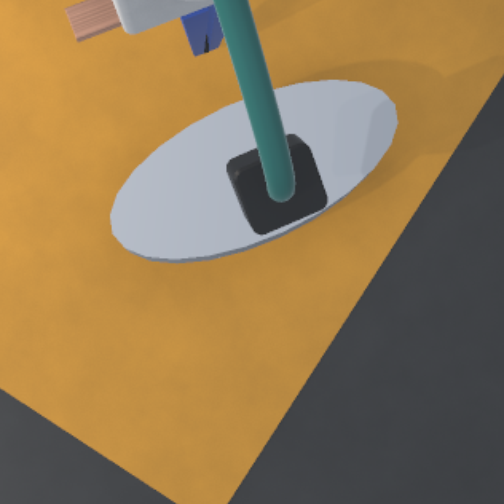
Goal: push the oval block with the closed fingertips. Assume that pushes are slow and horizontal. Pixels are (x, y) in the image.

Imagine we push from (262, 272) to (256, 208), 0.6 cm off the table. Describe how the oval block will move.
It slides along with almost no turn.
